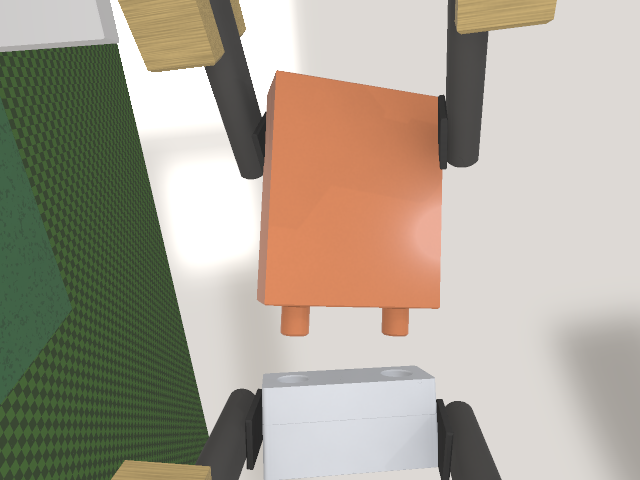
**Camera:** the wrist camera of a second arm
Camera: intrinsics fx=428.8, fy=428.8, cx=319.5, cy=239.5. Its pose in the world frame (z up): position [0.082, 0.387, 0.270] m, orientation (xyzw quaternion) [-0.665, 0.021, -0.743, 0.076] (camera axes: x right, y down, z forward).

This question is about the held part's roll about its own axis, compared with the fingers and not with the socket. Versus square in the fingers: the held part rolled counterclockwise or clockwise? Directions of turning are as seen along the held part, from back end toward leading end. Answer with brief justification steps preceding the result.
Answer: Across its leading end, its midline runs from (280, 334) to (406, 334)
Square in the fingers, that would run from (283, 330) to (414, 339)
So it's rolled about 29° counterclockwise
Answer: Counterclockwise

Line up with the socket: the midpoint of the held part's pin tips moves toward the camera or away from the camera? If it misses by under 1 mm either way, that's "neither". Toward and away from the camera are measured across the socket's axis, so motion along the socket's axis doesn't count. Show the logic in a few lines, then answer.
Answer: Leading end at (346, 334), socket at (345, 375)
Gap along the axis ≈ 12.3 mm
Pushed straight in, it lands at (347, 377)
Its miss has a component of 2.0 px toward the camera
Scale that way ≈ 0.81 px/mm
Offset = 2.0 / 0.81 = 2.5 mm
Answer: Away

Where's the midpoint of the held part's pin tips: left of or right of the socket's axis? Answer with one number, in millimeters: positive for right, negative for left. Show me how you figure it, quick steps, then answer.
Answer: Leading end at (346, 334), socket at (345, 375)
Gap along the axis ≈ 12.3 mm
Pushed straight in, it lands at (347, 377)
Its miss has a component of 2.0 px right
Scale that way ≈ 3.42 px/mm
Offset = 2.0 / 3.42 = 0.6 mm
Answer: 0.6

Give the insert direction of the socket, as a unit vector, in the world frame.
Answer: [0.00, -0.99, -0.11]

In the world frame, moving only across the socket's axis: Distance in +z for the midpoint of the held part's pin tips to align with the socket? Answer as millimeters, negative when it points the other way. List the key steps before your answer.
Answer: Move right ≈ -0.6 mm, along [-0.16, -0.11, 0.98]
Move away from the camera ≈ 2.5 mm, along [0.99, -0.02, 0.16]
z: -0.6 × 0.98 + 2.5 × 0.16 = -0.2 mm
Answer: -0.2

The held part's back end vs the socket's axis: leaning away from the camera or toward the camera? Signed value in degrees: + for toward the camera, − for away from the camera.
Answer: 0

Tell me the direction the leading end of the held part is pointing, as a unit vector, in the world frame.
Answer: [0.01, -0.98, -0.18]

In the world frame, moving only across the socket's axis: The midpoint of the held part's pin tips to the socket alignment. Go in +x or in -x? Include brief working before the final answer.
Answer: Move right ≈ -0.6 mm, along [-0.16, -0.11, 0.98]
Move away from the camera ≈ 2.5 mm, along [0.99, -0.02, 0.16]
x: -0.6 × -0.16 + 2.5 × 0.99 = 2.6 mm
Answer: +x

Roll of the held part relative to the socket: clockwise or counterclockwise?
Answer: Counterclockwise

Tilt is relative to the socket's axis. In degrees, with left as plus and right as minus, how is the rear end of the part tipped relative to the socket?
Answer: -4°

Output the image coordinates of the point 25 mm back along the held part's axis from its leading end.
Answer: (349, 249)

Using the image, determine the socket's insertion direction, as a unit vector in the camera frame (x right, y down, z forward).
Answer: [0.03, 1.00, -0.08]

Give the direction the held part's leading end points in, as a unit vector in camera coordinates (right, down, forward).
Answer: [-0.04, 1.00, -0.08]

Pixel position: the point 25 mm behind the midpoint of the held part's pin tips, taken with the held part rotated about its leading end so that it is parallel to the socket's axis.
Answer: (343, 249)
